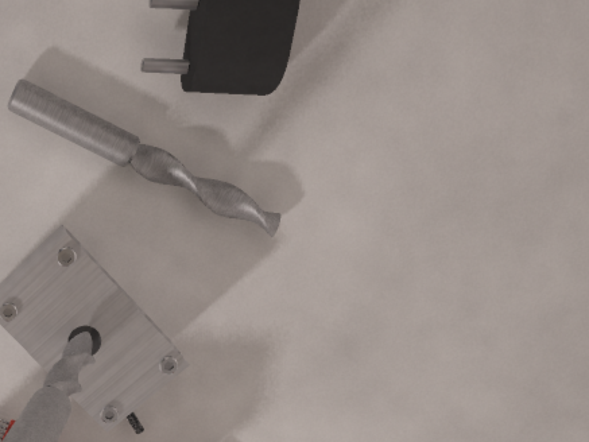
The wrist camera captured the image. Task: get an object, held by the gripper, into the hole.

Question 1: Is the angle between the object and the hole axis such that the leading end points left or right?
right
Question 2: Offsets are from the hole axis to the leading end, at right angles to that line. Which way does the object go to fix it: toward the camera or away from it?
Toward the camera, 1.2 mm.
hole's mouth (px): (84, 341)
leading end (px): (84, 346)
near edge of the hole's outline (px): (79, 326)
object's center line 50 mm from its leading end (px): (57, 393)
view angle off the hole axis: 17°
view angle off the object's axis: 18°
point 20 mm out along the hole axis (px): (89, 358)
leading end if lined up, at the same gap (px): (85, 343)
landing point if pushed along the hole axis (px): (84, 345)
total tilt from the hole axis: 14°
